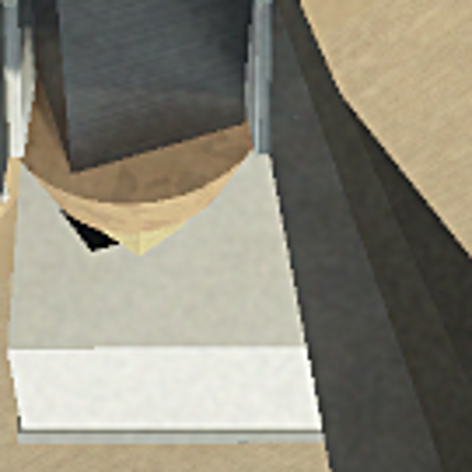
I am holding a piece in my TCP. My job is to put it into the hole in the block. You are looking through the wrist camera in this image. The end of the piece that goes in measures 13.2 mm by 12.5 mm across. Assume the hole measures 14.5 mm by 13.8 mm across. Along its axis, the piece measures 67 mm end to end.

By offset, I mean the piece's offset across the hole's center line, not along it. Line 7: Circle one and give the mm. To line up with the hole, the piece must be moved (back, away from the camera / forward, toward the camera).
Back, away from the camera, 10.4 mm
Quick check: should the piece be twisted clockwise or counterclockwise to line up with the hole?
clockwise
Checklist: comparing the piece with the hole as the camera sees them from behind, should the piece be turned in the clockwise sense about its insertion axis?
Yes
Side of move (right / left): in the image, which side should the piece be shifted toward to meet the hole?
Left
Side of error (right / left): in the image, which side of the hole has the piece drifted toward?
Right
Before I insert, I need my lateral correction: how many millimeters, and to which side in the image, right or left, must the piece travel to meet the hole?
5.0 mm, left
